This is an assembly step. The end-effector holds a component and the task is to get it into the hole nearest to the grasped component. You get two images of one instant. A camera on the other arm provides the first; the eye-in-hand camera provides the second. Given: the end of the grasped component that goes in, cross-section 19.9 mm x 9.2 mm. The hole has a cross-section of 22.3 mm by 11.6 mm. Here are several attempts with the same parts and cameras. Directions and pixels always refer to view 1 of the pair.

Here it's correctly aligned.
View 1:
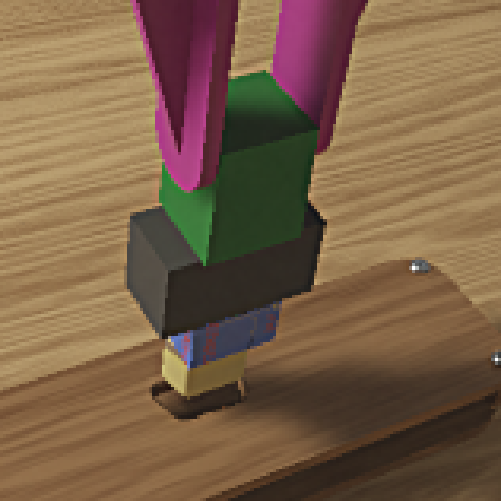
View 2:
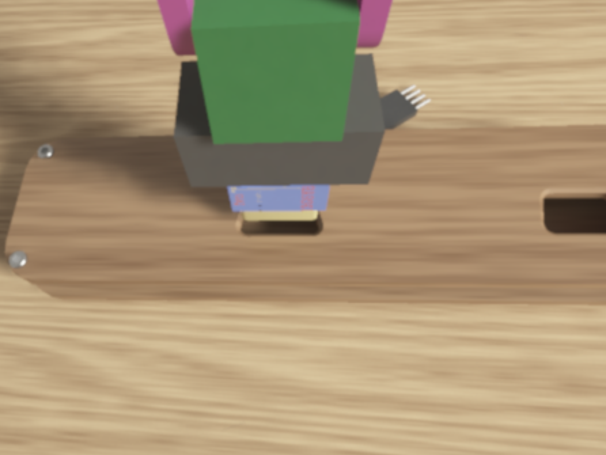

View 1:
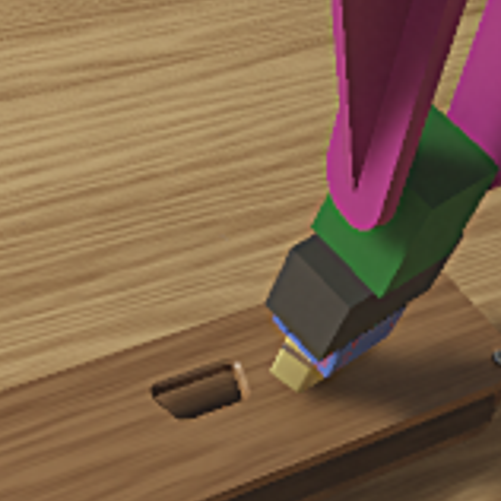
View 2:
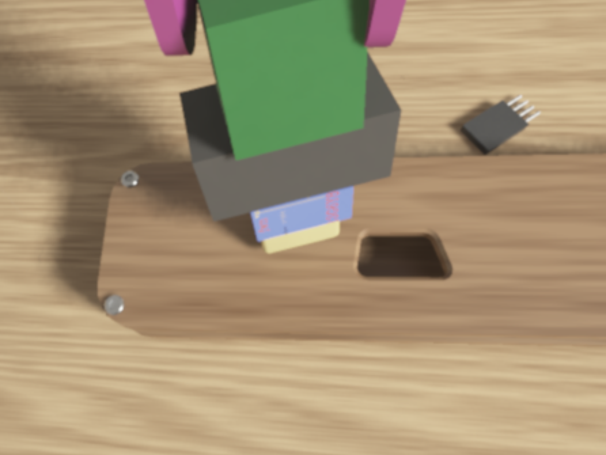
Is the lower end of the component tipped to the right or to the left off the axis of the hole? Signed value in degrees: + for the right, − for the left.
-10

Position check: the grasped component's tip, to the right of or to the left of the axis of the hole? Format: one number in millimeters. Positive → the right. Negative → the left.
24

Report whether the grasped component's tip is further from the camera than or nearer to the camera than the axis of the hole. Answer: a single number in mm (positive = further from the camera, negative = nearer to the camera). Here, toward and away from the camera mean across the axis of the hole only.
12

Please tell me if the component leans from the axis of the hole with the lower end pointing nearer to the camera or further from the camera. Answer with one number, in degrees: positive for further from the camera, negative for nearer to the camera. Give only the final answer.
6

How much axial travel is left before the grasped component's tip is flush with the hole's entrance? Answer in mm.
3 mm
